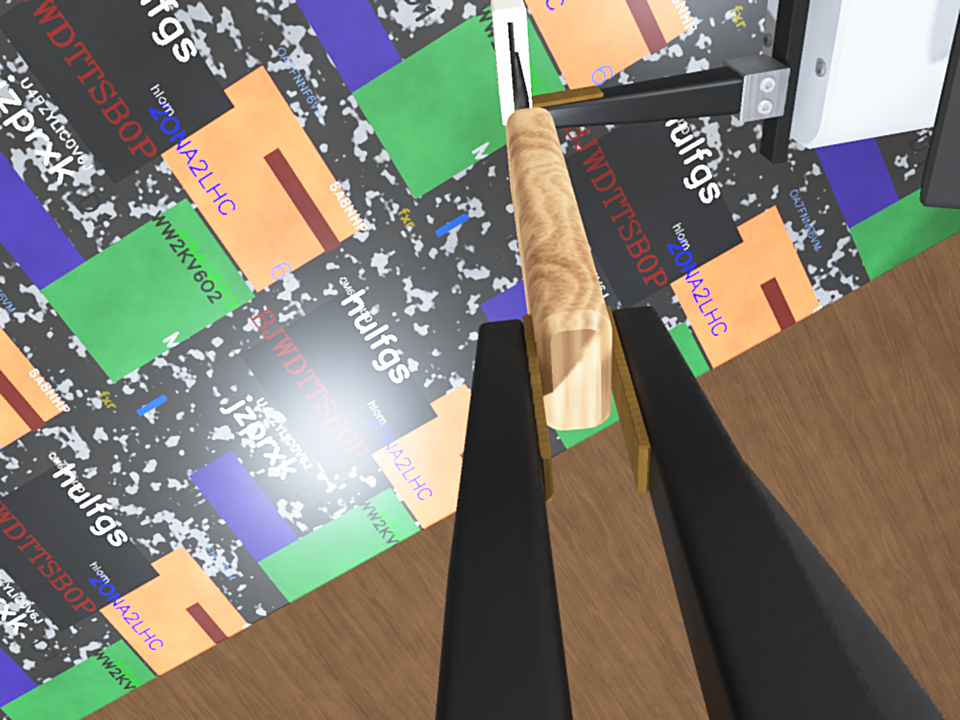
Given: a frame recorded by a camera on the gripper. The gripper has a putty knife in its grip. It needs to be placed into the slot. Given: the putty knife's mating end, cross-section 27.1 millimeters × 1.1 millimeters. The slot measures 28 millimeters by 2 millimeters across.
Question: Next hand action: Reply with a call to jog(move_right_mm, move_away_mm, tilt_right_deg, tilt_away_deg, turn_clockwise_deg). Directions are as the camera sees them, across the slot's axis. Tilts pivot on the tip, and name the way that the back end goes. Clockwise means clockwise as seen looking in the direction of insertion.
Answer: jog(0.0, 0.0, 0, 0, 0)

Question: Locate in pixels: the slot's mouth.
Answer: [513, 68]

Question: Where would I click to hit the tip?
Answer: [518, 91]

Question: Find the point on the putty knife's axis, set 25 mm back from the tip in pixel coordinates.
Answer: [524, 121]

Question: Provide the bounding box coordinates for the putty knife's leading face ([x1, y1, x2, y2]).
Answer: [515, 64, 521, 116]

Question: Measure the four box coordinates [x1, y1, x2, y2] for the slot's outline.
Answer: [507, 21, 520, 112]

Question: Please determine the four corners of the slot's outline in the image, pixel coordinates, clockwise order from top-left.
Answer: [507, 22], [513, 21], [520, 111], [514, 112]

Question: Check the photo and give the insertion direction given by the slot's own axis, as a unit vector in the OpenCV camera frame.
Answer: [-0.03, -0.61, 0.79]

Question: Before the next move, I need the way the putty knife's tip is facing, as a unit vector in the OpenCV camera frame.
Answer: [-0.03, -0.61, 0.79]

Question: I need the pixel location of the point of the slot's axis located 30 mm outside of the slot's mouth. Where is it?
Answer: [520, 101]

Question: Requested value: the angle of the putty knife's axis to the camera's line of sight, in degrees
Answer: 19

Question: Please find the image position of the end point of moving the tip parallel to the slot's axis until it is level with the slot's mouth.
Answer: [513, 68]

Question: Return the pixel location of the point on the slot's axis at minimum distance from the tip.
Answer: [518, 91]

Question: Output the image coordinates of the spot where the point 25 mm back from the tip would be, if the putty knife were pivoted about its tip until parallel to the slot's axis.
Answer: [524, 121]
